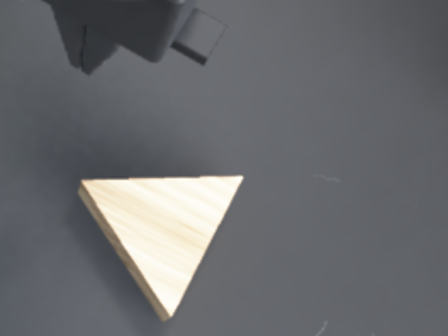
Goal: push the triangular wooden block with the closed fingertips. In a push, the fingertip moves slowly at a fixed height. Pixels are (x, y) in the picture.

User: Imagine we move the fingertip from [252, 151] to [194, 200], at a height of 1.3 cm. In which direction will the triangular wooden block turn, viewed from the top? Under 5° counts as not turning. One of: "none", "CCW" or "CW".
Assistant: CW
